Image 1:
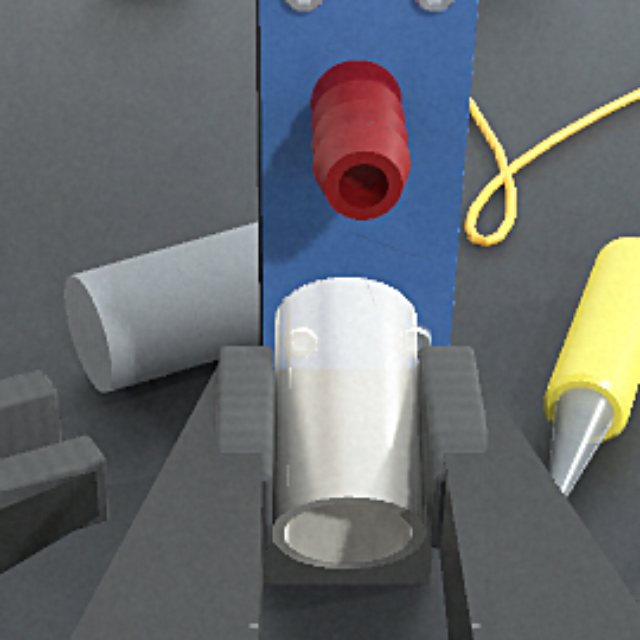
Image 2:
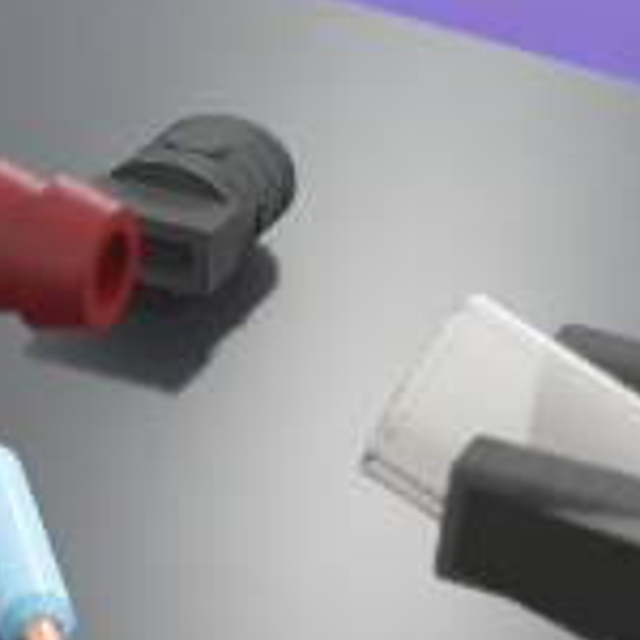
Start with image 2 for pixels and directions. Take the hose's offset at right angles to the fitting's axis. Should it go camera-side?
No.

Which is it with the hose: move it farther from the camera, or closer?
Move it farther from the camera, 2 mm.

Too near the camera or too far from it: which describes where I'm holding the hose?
Too near the camera.

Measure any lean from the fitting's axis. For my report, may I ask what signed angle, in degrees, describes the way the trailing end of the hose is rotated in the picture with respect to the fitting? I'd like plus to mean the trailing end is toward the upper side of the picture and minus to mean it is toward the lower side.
-18.0°

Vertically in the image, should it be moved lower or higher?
Higher

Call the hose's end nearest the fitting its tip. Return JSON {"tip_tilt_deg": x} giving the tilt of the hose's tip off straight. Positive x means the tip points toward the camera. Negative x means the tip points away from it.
{"tip_tilt_deg": 8.6}
